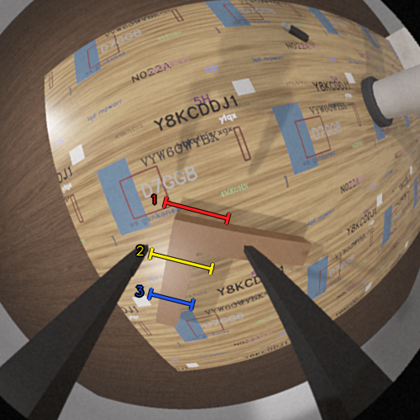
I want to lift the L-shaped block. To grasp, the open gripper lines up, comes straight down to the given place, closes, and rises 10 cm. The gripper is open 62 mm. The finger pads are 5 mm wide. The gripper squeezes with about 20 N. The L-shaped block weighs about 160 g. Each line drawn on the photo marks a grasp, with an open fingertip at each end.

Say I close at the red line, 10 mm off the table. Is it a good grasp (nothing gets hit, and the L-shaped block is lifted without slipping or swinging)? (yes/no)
no
